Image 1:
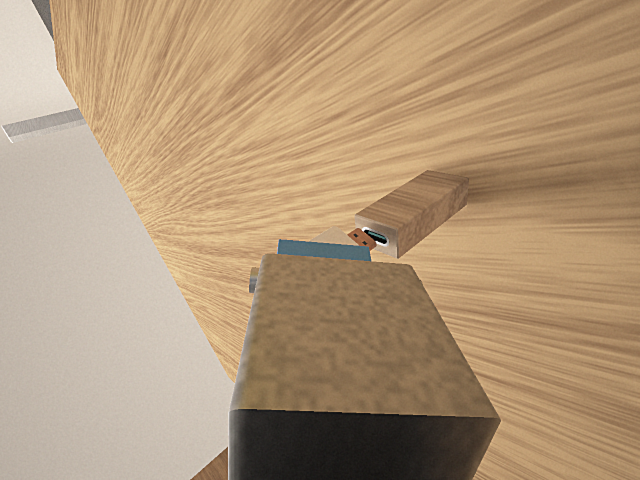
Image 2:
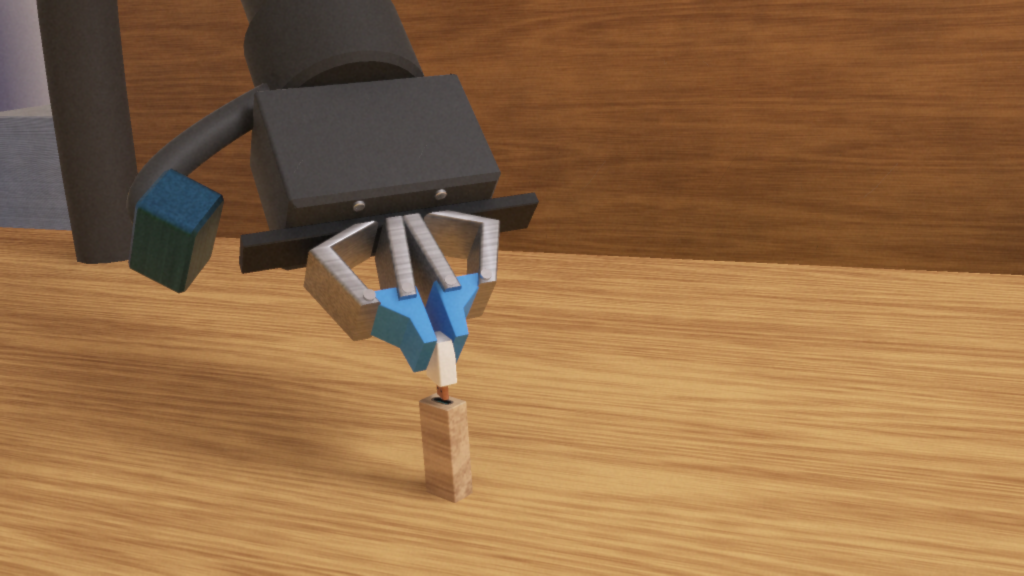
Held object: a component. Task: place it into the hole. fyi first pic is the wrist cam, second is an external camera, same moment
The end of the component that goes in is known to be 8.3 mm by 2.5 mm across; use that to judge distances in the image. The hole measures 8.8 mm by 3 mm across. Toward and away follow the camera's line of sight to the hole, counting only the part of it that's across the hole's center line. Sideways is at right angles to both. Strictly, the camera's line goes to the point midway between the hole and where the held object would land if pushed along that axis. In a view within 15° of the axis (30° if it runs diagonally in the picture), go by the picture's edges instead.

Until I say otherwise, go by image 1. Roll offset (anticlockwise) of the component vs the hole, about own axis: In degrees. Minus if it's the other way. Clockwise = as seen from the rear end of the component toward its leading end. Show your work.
Across its leading end, its midline runs from (356, 228) to (377, 245)
Matched to the hole, that would run from (356, 233) to (377, 241)
So it's rolled about 24° clockwise
=> -24

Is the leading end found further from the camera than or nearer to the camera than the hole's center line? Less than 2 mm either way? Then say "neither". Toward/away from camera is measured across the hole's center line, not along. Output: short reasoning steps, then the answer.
Image 1: leading end at (366, 236), hole at (375, 236)
Image 2: leading end at (443, 396), hole at (442, 400)
Let g be the gap along the axis, d the offset away from image 1's camera, and s the offset downward in image 1
s ≈ -1.3 mm
In image 1 it looks 2.1 mm out along the axis: 0.78 g + 0.63 d + 0.01 s = 2.1
In image 2 it looks 0.4 mm across the axis (right is positive): 1.0 d + 0.07 s = 0.4
Solving: g = 2.3 mm, d = 0.5 mm
=> neither
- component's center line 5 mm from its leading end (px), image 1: (355, 244)
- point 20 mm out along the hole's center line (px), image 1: (327, 269)
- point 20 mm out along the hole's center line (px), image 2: (438, 352)
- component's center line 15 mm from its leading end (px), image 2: (440, 360)
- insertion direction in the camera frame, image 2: [0.05, 0.96, 0.28]
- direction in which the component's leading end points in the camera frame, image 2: [0.05, 0.96, 0.28]
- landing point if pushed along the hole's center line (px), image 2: (443, 402)
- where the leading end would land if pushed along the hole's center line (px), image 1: (371, 233)
